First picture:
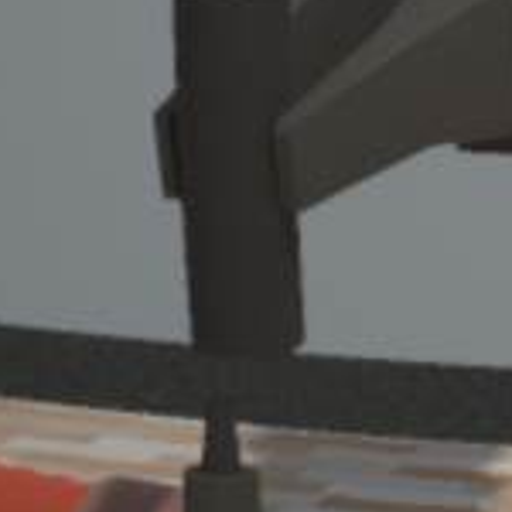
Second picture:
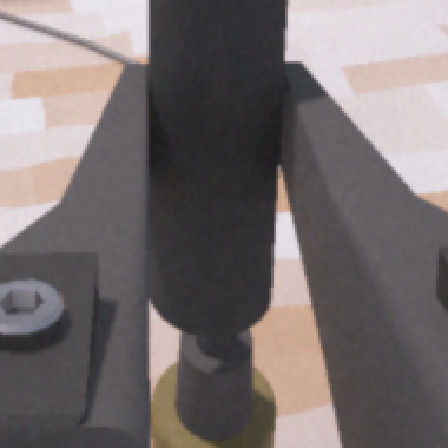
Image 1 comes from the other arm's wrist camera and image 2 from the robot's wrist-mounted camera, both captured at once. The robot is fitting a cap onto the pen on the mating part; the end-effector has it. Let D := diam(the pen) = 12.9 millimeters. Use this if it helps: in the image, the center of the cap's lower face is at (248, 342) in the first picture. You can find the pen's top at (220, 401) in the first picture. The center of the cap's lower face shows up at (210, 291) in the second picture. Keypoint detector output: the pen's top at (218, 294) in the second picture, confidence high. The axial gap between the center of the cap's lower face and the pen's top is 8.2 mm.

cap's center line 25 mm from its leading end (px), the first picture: (238, 180)
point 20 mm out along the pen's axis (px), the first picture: (219, 268)
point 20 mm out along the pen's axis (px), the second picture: (221, 199)
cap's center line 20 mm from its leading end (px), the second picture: (213, 176)
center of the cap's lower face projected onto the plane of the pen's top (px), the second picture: (209, 329)
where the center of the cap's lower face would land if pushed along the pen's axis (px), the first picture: (248, 395)
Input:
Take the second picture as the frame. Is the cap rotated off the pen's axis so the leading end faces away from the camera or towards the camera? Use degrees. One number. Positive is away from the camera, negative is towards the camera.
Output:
-8
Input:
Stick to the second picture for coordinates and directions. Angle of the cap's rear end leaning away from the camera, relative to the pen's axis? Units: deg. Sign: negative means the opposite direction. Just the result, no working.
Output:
+8
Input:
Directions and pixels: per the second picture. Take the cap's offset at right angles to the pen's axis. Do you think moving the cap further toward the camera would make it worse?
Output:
Yes
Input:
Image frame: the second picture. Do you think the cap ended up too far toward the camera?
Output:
Yes
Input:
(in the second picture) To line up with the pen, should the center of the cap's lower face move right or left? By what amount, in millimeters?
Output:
1 mm right
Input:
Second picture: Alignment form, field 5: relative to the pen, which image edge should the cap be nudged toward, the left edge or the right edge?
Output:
Right edge
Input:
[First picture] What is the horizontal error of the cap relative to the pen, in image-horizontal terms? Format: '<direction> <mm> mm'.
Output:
right 4 mm
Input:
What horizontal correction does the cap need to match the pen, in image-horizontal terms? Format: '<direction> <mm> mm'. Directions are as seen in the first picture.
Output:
left 4 mm
